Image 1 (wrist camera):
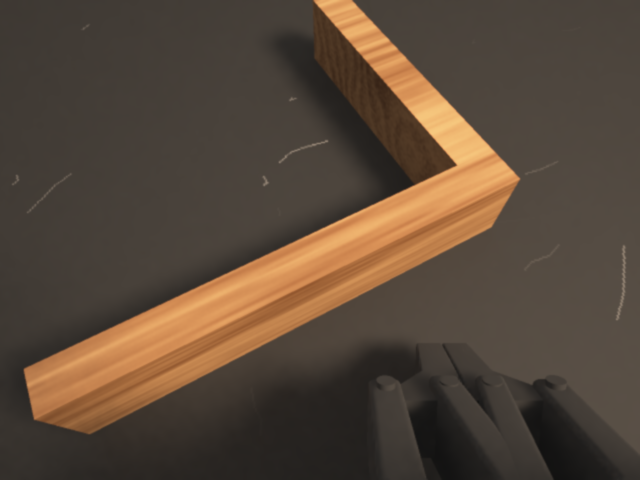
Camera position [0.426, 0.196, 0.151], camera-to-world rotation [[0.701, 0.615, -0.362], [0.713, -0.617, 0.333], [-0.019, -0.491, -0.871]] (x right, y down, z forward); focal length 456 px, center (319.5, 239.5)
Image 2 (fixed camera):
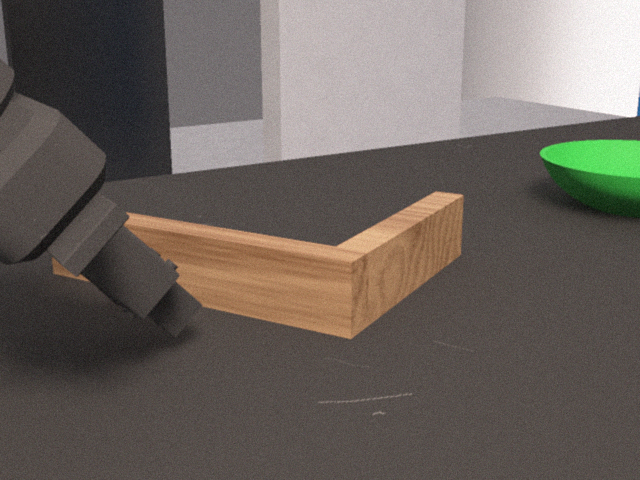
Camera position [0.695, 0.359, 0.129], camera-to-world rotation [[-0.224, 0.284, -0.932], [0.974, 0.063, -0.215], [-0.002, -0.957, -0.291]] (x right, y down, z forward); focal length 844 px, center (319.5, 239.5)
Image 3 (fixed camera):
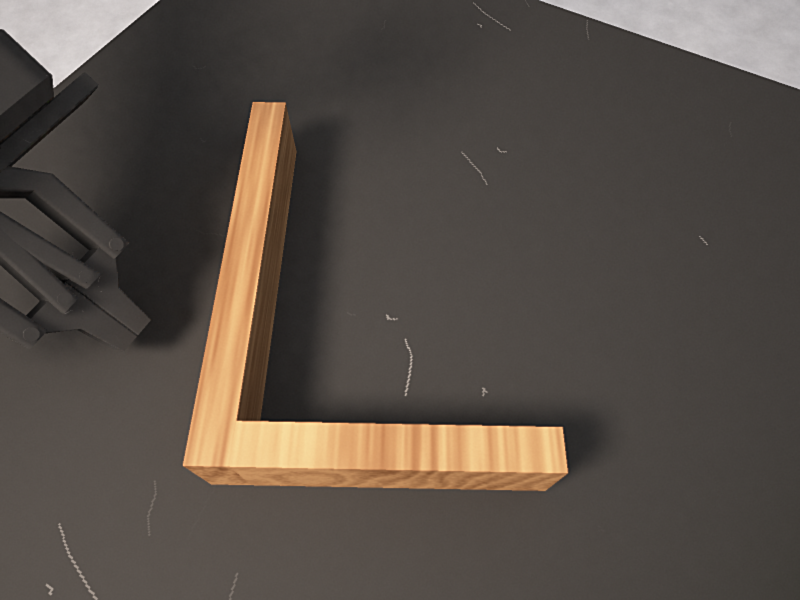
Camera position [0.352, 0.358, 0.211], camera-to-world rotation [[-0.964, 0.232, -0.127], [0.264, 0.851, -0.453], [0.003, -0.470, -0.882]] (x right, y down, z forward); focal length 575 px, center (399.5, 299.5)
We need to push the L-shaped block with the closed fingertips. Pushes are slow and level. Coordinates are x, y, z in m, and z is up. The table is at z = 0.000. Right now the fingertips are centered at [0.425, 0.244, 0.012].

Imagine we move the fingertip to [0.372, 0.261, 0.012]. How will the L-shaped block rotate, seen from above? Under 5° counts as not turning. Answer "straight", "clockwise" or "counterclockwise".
straight

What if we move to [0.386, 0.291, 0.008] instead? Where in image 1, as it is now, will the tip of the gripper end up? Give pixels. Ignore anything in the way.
[434, 203]
